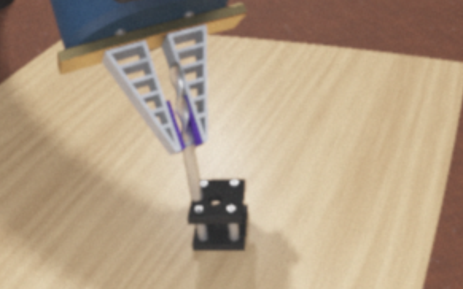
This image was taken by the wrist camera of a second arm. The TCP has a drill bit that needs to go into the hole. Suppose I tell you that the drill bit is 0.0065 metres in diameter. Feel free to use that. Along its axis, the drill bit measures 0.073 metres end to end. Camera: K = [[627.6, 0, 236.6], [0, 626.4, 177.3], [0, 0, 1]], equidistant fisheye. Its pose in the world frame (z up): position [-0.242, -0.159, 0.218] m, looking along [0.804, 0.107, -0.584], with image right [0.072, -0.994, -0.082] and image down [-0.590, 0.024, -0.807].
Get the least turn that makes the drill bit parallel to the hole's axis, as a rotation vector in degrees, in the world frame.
[2, -3, 0]
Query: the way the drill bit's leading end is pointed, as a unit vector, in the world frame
[-0.05, -0.03, -1.00]
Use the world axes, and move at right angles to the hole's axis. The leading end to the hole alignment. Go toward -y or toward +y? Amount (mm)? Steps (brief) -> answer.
Move to the right ≈ 8.9 mm, along [0.20, -0.98, 0.00]
Move further from the camera ≈ 4.0 mm, along [0.98, 0.20, 0.00]
y: 8.9 × -0.98 + 4.0 × 0.2 = -7.9 mm
Answer: -y, 7.9 mm
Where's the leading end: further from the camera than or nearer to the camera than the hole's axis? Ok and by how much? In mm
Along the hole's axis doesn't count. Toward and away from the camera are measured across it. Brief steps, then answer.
Leading end at (197, 198), hole at (214, 199)
Gap along the axis ≈ 5.3 mm
Pushed straight in, it lands at (198, 206)
Its miss has a component of 4.8 px nearer to the camera
Scale that way ≈ 1.2 px/mm
Offset = 4.8 / 1.2 = 4.0 mm
Answer: nearer, 4.0 mm
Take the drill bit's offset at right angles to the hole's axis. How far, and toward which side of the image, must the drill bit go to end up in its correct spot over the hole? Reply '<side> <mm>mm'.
right 8.9mm
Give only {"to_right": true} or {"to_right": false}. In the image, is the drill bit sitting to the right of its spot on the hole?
{"to_right": false}
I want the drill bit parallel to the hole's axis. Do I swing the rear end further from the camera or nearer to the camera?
nearer
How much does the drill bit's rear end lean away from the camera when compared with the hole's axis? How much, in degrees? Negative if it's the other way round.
3
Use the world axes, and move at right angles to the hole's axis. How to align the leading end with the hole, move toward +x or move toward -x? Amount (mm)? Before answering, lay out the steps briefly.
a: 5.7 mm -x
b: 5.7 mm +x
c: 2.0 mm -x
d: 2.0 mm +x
Move to the right ≈ 8.9 mm, along [0.20, -0.98, 0.00]
Move further from the camera ≈ 4.0 mm, along [0.98, 0.20, 0.00]
x: 8.9 × 0.2 + 4.0 × 0.98 = 5.7 mm
Answer: b
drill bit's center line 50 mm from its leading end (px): (181, 109)
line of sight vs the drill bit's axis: 56°
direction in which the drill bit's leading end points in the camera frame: [0.11, 0.84, 0.54]
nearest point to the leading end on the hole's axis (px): (213, 190)
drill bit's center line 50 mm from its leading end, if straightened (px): (184, 112)
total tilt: 3°
